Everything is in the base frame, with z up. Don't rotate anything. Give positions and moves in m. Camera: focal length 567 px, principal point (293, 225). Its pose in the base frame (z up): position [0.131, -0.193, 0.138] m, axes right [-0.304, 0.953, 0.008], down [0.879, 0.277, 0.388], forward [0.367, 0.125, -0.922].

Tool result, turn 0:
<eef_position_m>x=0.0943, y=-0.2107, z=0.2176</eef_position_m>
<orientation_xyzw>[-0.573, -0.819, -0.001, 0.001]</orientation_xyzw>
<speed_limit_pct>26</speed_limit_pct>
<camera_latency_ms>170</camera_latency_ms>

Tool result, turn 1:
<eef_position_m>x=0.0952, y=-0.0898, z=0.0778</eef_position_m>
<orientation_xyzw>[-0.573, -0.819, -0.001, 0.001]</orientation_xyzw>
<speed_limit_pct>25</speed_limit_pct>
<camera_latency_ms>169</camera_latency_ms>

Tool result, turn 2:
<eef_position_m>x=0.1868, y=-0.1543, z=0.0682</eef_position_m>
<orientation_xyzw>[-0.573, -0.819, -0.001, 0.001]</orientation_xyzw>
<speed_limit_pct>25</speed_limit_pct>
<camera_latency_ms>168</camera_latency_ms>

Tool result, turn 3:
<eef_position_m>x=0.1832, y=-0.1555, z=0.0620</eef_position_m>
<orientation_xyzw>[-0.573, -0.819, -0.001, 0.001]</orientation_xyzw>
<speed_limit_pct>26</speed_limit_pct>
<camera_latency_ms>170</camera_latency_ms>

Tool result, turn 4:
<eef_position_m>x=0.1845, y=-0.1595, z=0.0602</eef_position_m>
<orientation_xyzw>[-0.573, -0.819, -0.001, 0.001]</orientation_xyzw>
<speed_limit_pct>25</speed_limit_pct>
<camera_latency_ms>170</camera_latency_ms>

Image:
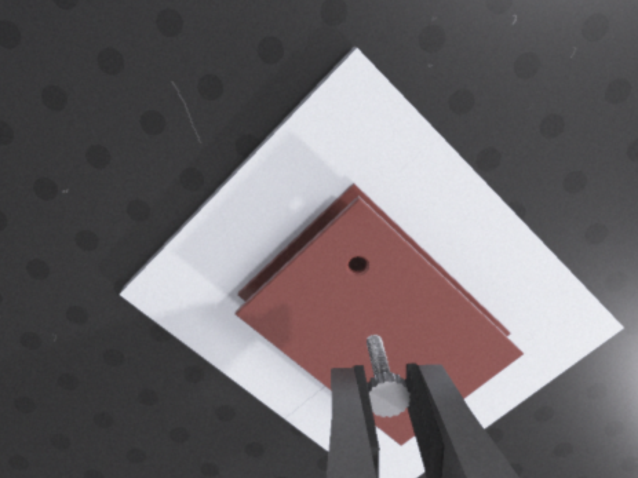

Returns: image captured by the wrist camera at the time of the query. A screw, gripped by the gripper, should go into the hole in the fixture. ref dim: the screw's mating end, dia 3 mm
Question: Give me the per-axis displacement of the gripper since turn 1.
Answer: x=0.0893, y=-0.0697, z=-0.0176
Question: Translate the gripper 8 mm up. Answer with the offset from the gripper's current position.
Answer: x=0.0000, y=0.0000, z=0.0080
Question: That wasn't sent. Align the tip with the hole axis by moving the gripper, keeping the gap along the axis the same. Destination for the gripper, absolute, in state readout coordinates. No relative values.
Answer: x=0.1845, y=-0.1590, z=0.0602
